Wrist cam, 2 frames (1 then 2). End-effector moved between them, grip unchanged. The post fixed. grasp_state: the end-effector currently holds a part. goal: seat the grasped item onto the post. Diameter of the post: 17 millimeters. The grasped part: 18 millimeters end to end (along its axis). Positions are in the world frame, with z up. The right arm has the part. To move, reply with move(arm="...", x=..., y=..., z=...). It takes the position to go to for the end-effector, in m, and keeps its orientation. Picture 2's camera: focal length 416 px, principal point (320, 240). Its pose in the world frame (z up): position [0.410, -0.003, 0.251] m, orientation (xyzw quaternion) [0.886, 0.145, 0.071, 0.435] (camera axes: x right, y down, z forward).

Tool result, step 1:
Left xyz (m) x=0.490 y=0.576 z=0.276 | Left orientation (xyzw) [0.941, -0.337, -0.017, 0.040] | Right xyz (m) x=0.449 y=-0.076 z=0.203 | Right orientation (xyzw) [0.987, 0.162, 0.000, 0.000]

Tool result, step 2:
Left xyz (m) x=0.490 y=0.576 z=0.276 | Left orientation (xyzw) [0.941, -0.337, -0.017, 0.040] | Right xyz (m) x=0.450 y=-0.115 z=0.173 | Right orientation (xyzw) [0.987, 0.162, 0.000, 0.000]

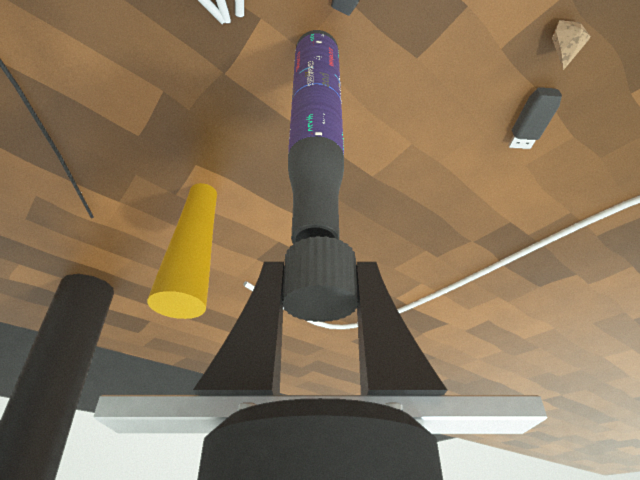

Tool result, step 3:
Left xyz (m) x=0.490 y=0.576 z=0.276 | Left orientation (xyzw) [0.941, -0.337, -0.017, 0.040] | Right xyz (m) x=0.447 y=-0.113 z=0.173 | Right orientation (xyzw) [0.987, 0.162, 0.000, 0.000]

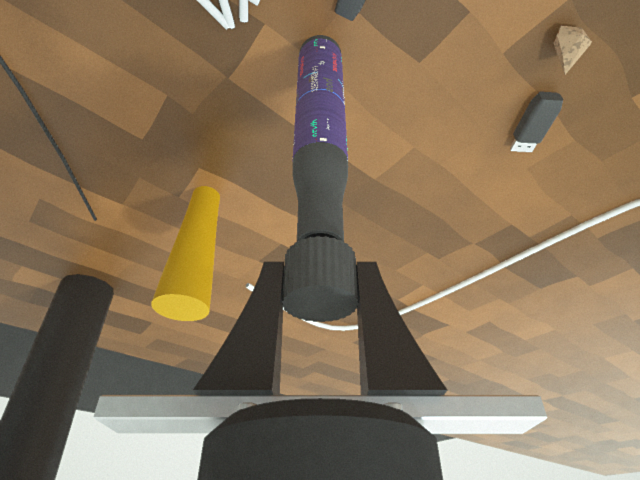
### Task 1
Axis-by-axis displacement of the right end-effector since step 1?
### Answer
x=-0.002 y=-0.037 z=-0.030

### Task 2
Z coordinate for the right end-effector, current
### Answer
0.173
